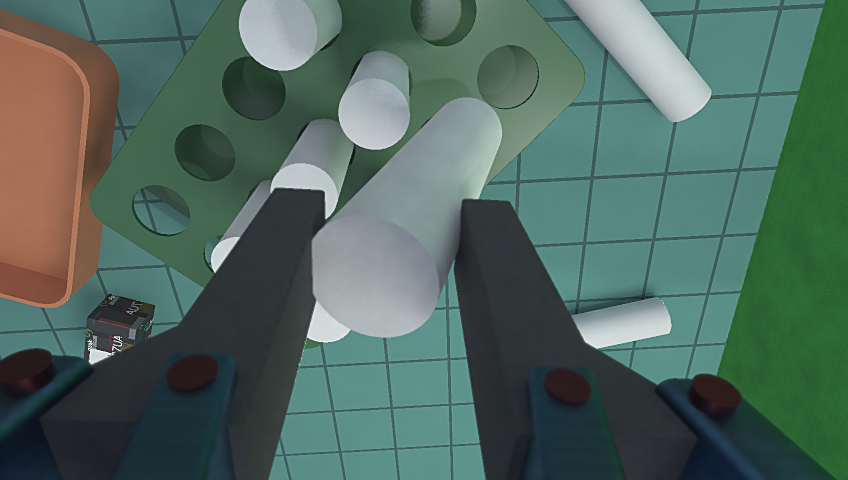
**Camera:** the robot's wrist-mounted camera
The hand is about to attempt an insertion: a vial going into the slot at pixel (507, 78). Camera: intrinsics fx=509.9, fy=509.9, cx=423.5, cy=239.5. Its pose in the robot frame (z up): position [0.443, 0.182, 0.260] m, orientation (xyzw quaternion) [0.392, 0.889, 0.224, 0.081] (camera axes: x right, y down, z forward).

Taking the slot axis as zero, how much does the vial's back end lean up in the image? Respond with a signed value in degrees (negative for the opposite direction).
1
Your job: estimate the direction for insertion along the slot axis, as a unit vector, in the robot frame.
[0.00, 0.00, -1.00]
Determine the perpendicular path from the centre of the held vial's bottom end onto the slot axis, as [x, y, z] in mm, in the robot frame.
[-20.6, 10.8, 0.0]
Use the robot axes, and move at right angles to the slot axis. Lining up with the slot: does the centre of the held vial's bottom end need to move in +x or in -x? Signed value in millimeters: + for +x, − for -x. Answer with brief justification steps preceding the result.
Move right ≈ 22.0 mm, along [-0.68, 0.73, 0.00]
Move down in the image ≈ -7.7 mm, along [0.73, 0.68, 0.00]
x: 22.0 × -0.68 + -7.7 × 0.73 = -20.6 mm
Final answer: -20.6
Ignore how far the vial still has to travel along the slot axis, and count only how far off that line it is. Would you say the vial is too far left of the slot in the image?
Yes
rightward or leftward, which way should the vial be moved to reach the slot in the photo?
rightward
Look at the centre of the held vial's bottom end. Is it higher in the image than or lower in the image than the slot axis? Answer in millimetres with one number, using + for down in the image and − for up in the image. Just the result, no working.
7.7
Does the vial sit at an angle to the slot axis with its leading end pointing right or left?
Right
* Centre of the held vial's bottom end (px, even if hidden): [467, 132]
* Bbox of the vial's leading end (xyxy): [437, 100, 498, 162]
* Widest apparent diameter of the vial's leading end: 63 px
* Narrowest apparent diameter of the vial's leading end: 61 px
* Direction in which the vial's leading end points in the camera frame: [0.24, -0.43, 0.87]
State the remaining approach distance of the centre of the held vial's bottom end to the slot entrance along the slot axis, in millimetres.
Can't tell exactly from nearly end-on: about 36 to 59 mm. A side view would help.
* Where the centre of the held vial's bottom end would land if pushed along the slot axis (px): [453, 97]
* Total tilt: 16°
